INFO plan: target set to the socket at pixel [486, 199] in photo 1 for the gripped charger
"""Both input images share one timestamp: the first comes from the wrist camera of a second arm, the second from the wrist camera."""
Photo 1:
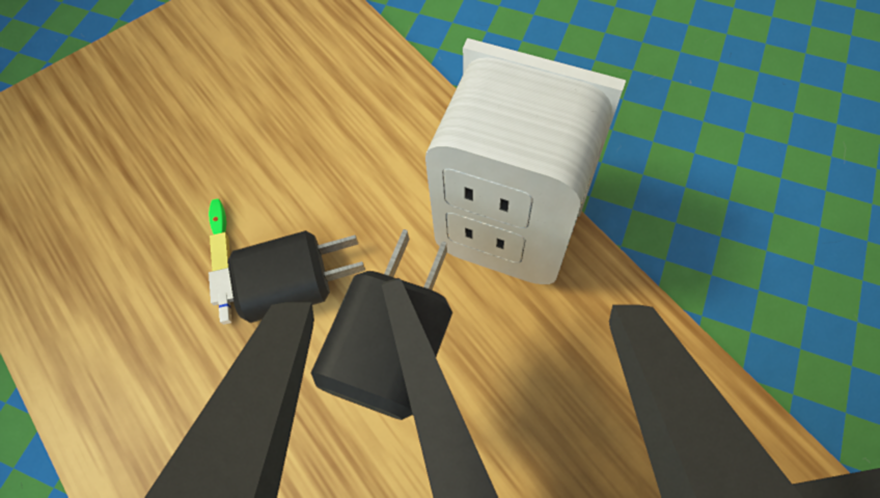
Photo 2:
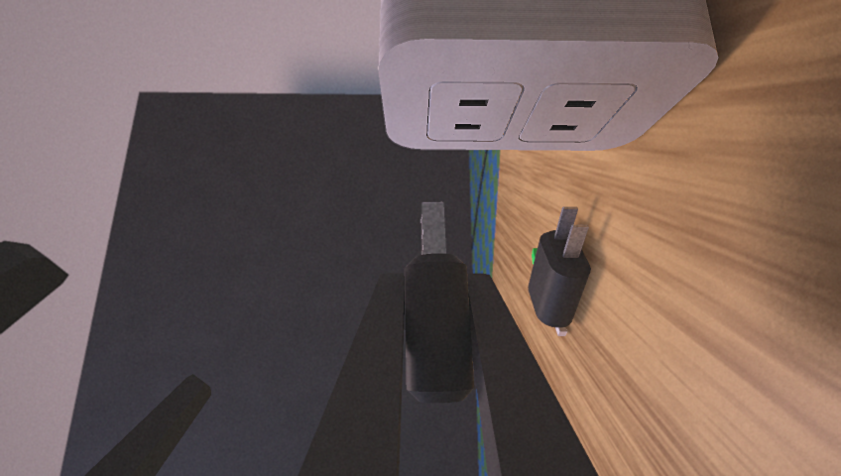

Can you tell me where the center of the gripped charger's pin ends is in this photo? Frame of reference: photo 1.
[425, 239]
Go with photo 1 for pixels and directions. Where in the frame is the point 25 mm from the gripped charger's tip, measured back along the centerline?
[395, 312]
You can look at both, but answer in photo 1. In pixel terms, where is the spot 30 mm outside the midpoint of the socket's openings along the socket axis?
[454, 276]
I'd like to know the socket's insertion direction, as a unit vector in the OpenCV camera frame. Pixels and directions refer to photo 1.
[0.37, -0.85, 0.38]
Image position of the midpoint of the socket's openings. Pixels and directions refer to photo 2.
[470, 115]
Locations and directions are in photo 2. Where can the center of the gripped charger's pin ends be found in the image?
[431, 210]
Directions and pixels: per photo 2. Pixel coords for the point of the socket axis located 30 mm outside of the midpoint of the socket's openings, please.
[473, 212]
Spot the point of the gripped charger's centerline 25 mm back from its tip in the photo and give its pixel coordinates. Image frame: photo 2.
[435, 292]
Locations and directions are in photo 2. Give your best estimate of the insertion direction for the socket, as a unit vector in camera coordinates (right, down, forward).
[0.00, -0.97, 0.25]
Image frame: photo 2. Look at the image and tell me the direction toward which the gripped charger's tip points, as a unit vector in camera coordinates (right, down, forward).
[-0.03, -0.96, 0.27]
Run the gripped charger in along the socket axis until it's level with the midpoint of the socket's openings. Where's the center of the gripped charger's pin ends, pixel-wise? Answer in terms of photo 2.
[431, 133]
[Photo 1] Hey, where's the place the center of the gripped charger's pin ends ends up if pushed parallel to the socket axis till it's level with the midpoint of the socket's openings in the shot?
[455, 172]
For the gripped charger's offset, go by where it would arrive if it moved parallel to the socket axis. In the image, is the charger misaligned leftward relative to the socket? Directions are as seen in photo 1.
Yes
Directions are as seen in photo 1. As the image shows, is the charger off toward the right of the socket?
No
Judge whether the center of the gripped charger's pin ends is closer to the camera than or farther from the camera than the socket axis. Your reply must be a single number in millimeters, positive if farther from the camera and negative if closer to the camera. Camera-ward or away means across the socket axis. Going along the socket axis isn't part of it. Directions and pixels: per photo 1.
-8.6
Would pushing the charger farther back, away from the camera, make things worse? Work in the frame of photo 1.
No
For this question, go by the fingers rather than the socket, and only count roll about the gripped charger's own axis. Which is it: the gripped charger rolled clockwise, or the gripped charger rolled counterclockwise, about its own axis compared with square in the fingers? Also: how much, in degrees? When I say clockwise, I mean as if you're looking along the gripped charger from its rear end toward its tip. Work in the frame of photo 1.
0°
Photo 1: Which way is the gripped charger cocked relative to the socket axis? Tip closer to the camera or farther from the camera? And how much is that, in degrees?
2° closer
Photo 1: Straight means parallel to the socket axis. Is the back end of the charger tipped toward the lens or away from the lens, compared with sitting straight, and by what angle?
Away from the lens, 2°
